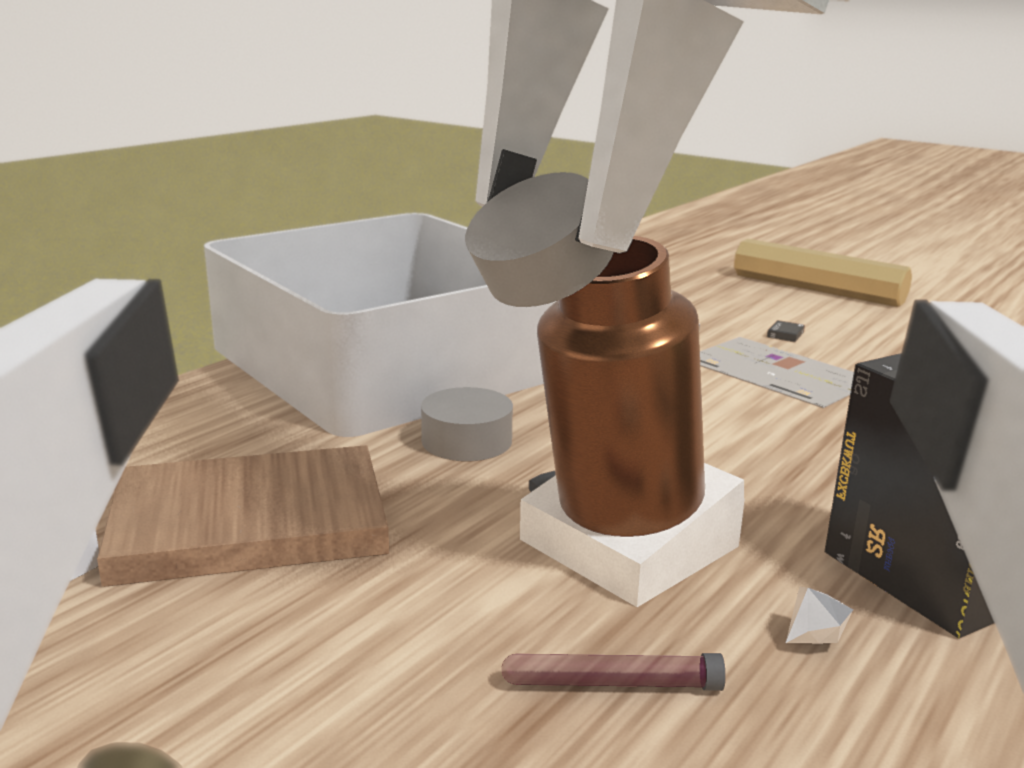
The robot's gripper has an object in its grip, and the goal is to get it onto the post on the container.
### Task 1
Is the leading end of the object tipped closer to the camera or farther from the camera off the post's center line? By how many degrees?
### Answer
11 degrees farther

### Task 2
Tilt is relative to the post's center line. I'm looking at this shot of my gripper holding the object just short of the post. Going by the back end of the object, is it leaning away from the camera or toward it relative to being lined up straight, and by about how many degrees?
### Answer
Toward the camera, 11°

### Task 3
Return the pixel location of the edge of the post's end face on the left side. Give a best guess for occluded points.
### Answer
[556, 263]

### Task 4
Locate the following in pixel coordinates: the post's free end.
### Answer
[610, 257]

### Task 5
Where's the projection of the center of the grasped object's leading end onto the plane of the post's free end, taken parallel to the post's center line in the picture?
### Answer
[553, 281]

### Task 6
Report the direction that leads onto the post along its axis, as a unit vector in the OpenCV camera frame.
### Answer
[0.13, 0.85, 0.50]

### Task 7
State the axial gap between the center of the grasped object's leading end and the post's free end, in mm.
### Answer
6.4

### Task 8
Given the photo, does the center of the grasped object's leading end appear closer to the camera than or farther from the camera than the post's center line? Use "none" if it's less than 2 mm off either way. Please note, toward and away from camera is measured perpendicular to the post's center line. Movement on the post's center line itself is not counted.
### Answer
Closer

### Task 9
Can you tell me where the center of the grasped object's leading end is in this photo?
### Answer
[550, 261]

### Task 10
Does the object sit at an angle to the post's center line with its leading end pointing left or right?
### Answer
Right

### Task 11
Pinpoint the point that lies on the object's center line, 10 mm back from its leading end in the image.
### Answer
[538, 235]
